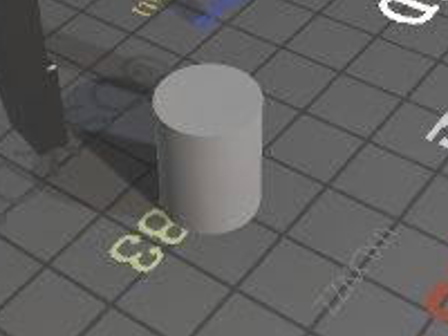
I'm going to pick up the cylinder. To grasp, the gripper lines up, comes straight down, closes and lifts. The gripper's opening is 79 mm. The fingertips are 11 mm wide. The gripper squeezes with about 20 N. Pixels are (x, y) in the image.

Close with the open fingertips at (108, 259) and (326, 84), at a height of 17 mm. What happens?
It's held firmly, and lifts cleanly.
